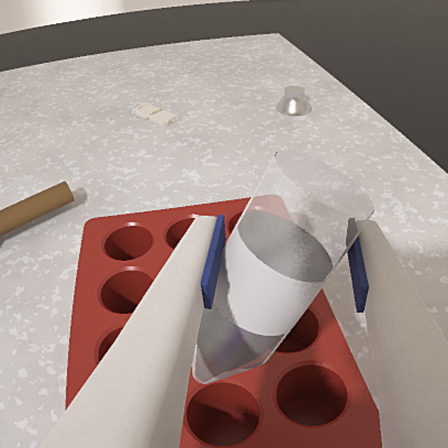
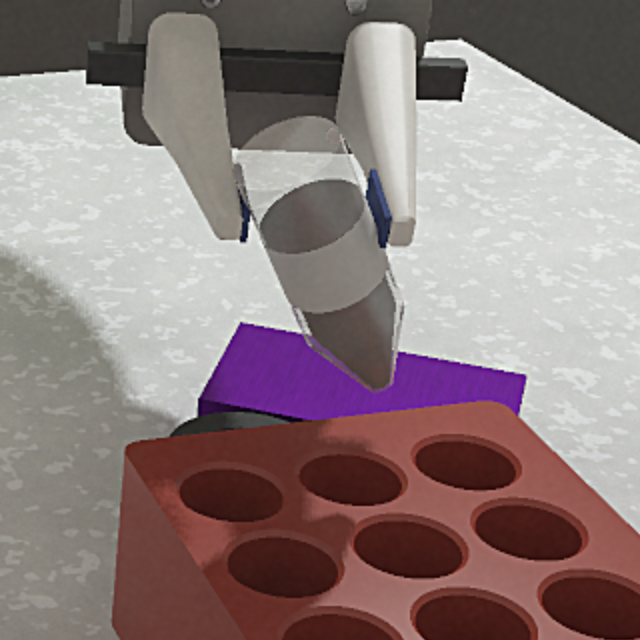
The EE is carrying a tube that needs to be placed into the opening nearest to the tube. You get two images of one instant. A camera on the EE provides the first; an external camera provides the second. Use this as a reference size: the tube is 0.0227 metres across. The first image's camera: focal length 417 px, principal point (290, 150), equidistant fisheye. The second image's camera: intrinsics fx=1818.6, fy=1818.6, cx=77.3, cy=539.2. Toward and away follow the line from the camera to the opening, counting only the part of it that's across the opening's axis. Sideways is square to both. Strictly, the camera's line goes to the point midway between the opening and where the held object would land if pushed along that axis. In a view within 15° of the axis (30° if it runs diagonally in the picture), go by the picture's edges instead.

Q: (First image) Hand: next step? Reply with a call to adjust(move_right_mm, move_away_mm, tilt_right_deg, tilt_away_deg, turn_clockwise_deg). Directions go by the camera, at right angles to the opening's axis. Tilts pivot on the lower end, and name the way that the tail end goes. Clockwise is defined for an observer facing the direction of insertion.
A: adjust(2.8, -1.5, -29, -2, 0)
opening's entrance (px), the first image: (222, 412)
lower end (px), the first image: (202, 375)
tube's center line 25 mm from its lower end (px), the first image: (238, 319)
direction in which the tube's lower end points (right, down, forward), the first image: [-0.47, 0.84, 0.28]
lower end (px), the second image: (380, 383)
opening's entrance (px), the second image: (351, 475)
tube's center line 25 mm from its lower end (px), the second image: (347, 302)
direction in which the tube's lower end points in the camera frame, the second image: [0.39, 0.64, 0.66]
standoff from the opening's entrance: 24.5 mm
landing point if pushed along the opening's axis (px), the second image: (365, 477)
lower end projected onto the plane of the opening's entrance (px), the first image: (212, 409)

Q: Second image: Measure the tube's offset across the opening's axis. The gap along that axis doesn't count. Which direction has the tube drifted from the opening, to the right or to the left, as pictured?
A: It has drifted to the right.

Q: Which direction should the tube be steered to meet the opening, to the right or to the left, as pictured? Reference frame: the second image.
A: It should be steered to the left.

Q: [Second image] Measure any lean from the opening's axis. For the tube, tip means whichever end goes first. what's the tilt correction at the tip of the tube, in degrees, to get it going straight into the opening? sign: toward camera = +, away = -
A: +18°

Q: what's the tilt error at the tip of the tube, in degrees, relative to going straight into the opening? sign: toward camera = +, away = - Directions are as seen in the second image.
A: -18°
